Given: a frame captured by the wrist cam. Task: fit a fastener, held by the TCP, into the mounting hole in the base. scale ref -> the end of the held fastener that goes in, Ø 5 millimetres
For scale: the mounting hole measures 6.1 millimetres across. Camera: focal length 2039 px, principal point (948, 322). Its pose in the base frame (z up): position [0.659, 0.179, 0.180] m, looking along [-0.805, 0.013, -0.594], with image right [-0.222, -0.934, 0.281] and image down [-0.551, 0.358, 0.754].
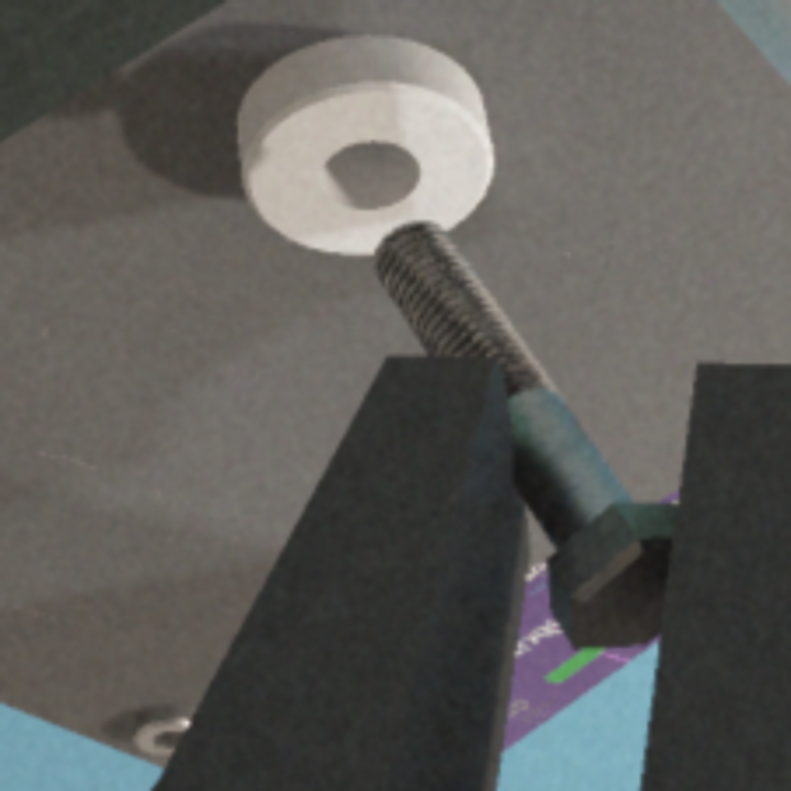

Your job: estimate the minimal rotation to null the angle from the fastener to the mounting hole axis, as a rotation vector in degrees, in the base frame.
[-18, 1, 0]
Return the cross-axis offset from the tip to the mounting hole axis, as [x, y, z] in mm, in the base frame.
[0.4, 1.5, 0.0]
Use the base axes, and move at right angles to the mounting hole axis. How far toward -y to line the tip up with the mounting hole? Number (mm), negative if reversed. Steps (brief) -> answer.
Move to the right ≈ -1.5 mm, along [-0.33, -0.94, 0.00]
Move away from the viewer ≈ 0.1 mm, along [-0.94, 0.33, 0.00]
y: -1.5 × -0.94 + 0.1 × 0.33 = 1.4 mm
So: -1.4
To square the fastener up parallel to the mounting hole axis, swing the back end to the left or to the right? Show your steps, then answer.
Tip at (409, 250)
30 mm back along its center line: (642, 596)
If it were straight, that would be at (482, 679)
The difference has a component of 170.4 px to the right
At about 19.79 px/mm, that's 170.4 / 19.79 = 8.6 mm
Its back end leans asin(8.6 / 30) = 17° that way, so its tip points to the left
So: Left
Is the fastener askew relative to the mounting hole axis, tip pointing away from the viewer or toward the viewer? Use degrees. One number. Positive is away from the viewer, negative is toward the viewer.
+5
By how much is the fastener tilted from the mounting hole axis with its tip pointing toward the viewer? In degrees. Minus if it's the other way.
-5
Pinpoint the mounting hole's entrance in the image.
(371, 176)
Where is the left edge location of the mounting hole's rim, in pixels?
(320, 182)
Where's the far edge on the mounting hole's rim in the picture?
(376, 209)
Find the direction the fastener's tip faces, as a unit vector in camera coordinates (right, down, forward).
[-0.55, -0.62, 0.56]
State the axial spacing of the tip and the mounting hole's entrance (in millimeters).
6.7
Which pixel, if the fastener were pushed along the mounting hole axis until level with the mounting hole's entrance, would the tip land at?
(396, 171)
